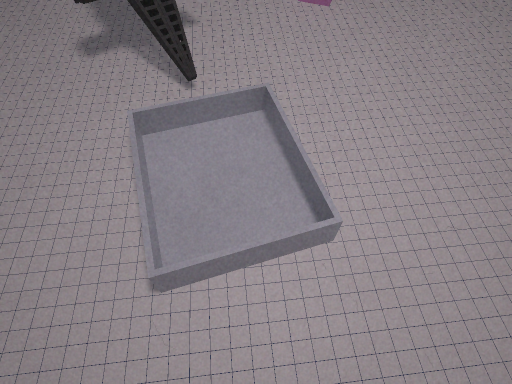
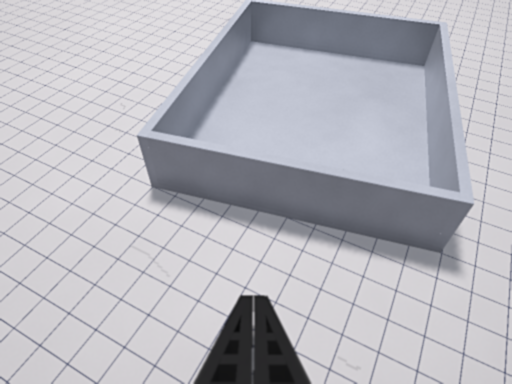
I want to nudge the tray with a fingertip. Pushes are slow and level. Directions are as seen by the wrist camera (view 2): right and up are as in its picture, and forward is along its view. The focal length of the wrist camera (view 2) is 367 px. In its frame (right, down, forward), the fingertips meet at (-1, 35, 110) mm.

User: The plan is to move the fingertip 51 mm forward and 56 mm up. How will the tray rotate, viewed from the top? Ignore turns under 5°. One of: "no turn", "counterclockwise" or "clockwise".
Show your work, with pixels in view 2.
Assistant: The push goes from (253, 307) to (254, 143).
In view 2, it goes mostly up.
The center of mass is at (317, 102). Projected to the push's height, it's at (319, 95).
The push's line passes left of the center of mass.
Pushing up, left of the center of mass, turns it clockwise.
Answer: clockwise
